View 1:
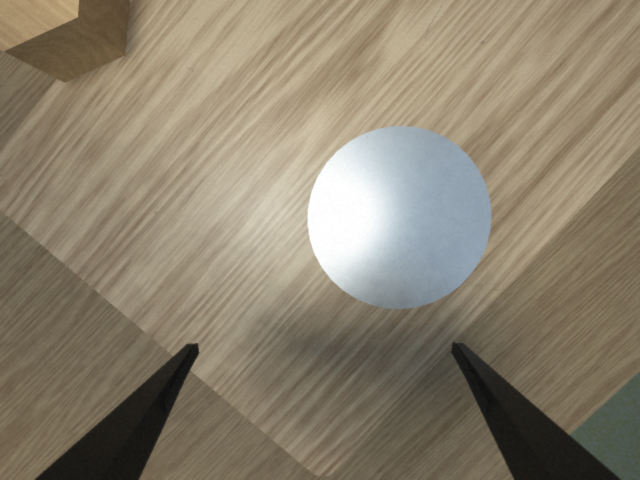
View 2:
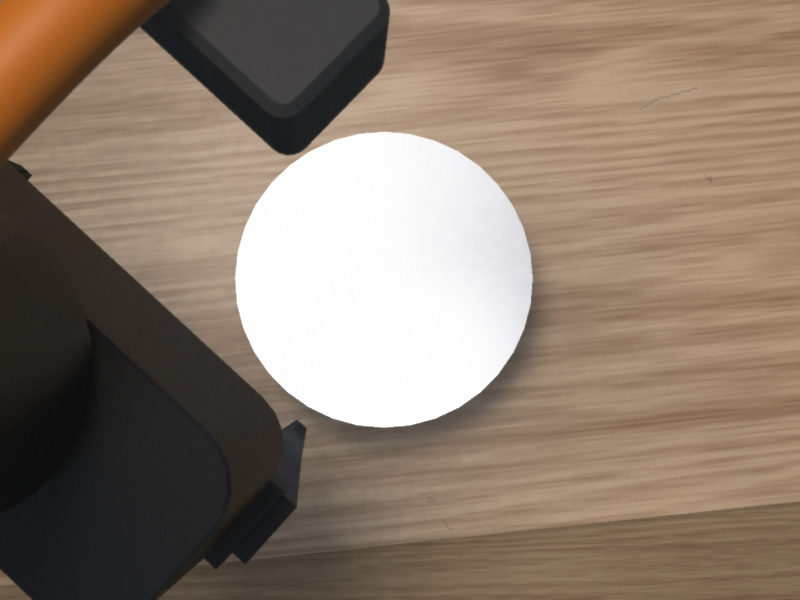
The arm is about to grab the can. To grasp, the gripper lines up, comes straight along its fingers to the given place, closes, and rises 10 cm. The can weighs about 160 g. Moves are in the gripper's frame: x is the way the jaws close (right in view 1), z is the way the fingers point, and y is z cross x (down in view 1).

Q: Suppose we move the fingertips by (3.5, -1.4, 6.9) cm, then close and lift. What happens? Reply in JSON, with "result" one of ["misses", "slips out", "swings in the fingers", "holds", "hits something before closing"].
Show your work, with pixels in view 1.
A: Open fingertips: (302, 246) and (474, 245)
Their height above the table: 0.9 cm
Way in: clear.
The fingers overlap it by 2.8 cm from their tips.
Width at the pads: 8.0 cm
Once gripped, the pads press on it about 20° from head-on.
Weight: about 160 g
Center of mass: (392, 218)
The pads can hold that.
Answer: {"result": "holds"}
